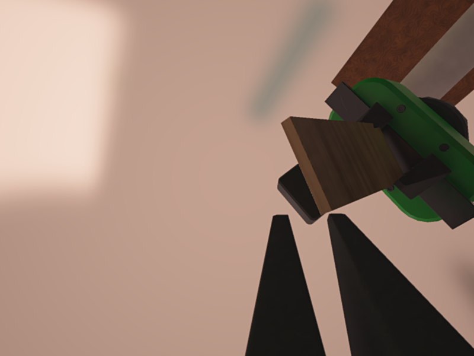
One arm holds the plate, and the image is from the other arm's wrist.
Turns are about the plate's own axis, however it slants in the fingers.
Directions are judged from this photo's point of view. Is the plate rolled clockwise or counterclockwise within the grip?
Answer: Clockwise
